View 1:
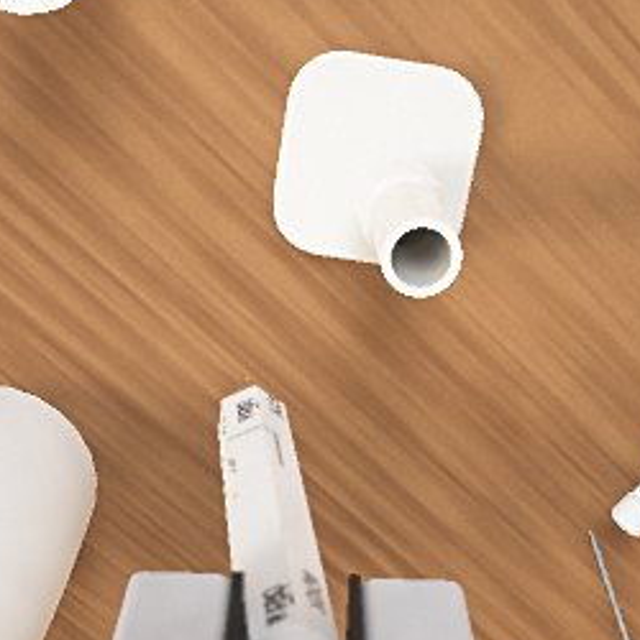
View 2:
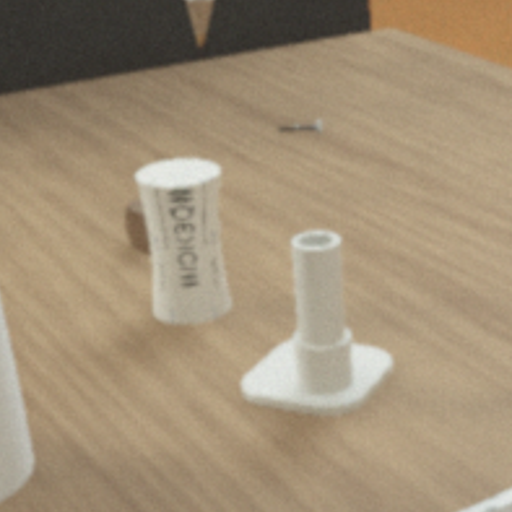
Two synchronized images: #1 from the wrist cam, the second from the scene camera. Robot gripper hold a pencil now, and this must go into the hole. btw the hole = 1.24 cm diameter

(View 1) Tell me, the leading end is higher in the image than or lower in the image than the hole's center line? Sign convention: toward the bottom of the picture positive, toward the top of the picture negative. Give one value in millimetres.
+2

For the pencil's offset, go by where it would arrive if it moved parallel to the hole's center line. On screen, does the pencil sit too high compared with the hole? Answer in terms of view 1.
No

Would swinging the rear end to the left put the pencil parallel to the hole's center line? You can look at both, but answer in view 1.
yes

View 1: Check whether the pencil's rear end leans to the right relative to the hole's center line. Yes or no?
yes

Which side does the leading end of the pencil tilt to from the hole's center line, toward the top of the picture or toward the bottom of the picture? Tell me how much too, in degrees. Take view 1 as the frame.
1 degree up

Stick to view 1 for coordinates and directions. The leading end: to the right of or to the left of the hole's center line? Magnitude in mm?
34 mm left

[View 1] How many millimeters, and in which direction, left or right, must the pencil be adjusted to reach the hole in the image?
34 mm, right
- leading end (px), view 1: (244, 379)
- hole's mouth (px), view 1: (421, 257)
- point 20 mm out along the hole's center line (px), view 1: (432, 285)
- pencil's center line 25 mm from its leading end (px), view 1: (255, 445)
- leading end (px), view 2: (200, 45)
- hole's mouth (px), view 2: (316, 240)
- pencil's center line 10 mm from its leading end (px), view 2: (200, 14)
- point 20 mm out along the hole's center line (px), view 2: (312, 183)
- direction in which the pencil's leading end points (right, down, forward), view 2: [-0.06, 0.89, 0.45]
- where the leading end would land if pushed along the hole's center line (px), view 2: (219, 236)
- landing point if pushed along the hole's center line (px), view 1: (252, 267)
